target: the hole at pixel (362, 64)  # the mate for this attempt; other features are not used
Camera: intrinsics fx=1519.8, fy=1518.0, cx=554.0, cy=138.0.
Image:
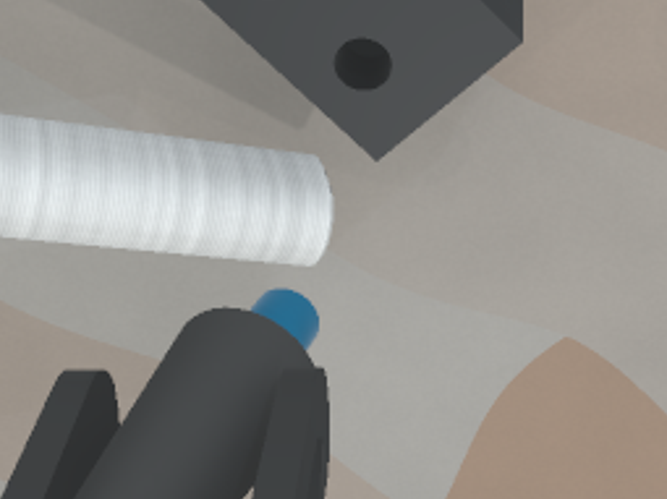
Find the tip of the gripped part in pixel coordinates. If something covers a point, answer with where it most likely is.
(288, 316)

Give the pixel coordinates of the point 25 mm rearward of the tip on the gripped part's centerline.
(174, 472)

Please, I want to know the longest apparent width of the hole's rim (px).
58 px

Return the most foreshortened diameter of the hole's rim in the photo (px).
52 px

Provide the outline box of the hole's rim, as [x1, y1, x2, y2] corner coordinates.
[334, 38, 391, 90]

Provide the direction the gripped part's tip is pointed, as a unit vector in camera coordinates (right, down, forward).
[0.25, -0.45, 0.86]

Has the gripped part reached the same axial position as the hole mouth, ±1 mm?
no

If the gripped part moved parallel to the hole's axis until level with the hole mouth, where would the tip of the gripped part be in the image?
(337, 107)

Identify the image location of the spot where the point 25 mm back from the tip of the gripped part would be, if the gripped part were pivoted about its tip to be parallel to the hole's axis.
(250, 480)

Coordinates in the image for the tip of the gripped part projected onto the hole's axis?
(320, 265)

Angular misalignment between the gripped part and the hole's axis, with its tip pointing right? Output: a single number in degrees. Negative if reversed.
15

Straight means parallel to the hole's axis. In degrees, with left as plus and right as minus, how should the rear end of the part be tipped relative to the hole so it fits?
-15°

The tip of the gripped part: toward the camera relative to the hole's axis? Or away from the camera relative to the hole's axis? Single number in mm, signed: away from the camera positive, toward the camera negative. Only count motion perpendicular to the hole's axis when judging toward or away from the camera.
6.8

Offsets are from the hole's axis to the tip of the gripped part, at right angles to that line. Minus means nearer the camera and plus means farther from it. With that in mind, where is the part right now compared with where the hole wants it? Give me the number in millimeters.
+6.8 mm

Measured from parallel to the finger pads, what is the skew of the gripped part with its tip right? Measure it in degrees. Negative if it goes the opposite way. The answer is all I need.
16

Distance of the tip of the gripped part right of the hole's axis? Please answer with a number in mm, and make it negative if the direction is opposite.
-2.0

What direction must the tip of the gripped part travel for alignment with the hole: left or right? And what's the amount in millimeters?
right, 2.0 mm
